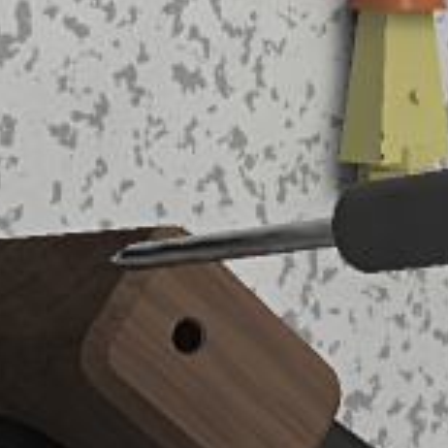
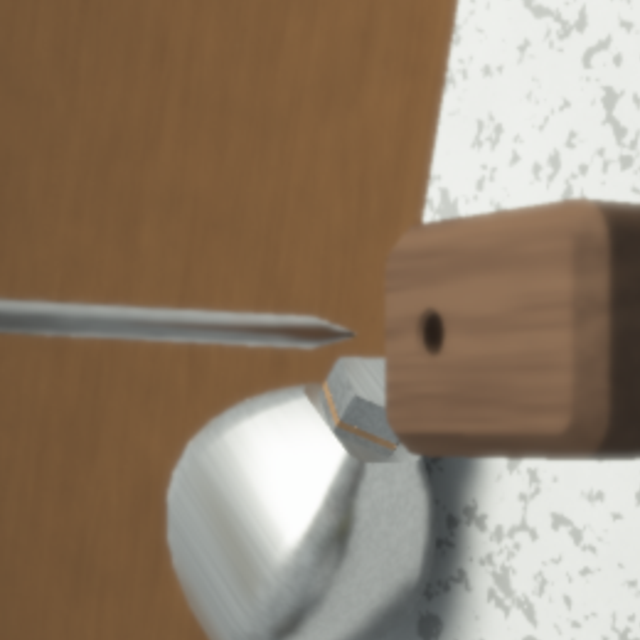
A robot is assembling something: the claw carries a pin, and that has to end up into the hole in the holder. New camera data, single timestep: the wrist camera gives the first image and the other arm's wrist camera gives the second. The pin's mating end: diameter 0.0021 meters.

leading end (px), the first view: (111, 260)
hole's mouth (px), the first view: (189, 337)
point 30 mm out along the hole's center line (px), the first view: (444, 332)
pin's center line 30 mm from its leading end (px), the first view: (360, 228)
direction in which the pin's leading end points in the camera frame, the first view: [-0.71, 0.07, 0.70]
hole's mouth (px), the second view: (429, 334)
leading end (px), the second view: (354, 334)
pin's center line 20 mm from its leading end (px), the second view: (65, 319)
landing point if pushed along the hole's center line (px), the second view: (356, 334)
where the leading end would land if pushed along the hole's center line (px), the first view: (110, 260)
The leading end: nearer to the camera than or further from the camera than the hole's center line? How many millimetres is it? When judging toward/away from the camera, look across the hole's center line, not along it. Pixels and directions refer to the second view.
further, 10 mm
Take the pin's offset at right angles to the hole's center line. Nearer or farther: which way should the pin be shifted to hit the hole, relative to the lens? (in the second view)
Nearer
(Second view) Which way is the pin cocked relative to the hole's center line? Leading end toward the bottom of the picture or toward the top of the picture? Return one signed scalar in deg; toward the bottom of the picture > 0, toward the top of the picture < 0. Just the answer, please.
1
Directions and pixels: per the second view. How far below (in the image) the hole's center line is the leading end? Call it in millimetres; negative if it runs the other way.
0
